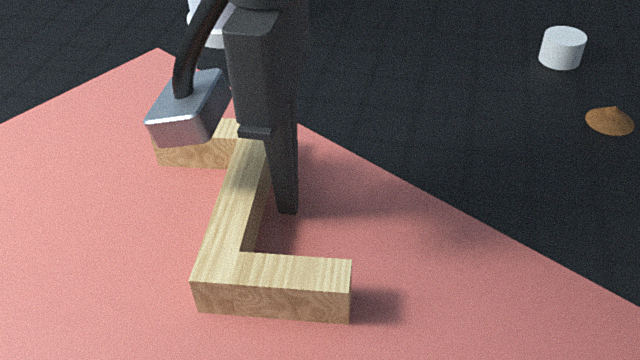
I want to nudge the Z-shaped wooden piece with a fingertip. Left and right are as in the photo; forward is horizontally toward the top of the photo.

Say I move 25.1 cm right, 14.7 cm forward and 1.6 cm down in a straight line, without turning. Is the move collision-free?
No.
